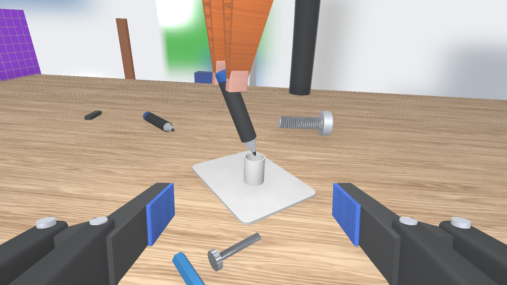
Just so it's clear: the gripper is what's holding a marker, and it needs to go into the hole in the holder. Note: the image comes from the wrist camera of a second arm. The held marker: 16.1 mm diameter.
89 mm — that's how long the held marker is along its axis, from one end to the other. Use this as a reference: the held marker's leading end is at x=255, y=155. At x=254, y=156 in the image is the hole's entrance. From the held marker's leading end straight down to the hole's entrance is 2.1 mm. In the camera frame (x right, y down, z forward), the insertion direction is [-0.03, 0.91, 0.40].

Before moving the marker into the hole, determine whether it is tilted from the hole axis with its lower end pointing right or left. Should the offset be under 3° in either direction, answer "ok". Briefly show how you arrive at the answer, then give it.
Lower end at x=255, y=155
50 mm back along its center line: x=238, y=110
If it were straight, that would be at x=257, y=107
The difference has a component of 18.9 px left
At about 1.06 px/mm, that's 18.9 / 1.06 = 17.8 mm
Its top leans asin(17.8 / 50) = 21° that way, so its lower end points right
=> right
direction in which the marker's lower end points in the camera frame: [0.33, 0.87, 0.38]
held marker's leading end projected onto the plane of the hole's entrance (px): x=255, y=157
